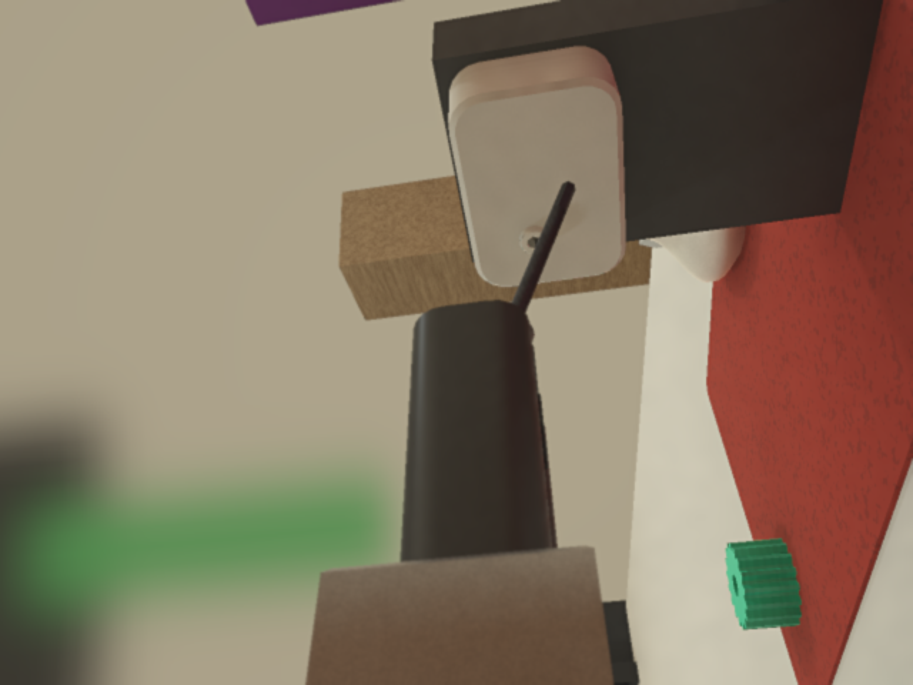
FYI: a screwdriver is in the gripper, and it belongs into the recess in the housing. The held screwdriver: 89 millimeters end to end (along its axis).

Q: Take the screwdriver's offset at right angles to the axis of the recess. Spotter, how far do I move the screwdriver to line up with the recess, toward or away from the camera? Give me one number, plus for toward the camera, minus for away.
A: -28 mm
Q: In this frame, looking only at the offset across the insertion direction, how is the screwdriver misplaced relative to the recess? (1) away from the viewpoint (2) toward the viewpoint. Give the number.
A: 2
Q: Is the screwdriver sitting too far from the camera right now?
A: No
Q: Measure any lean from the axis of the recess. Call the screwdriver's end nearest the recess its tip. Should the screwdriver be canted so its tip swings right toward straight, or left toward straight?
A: Left
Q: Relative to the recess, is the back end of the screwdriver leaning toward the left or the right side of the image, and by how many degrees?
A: Toward the left side, 21 degrees
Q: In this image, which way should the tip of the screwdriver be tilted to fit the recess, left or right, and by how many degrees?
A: Left, 21 degrees
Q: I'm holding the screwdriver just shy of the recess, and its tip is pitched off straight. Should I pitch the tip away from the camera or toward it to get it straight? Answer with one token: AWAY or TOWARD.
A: AWAY
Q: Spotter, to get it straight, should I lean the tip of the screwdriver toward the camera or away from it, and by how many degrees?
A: Away from the camera, 2°
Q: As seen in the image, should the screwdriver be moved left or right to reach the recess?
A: Left
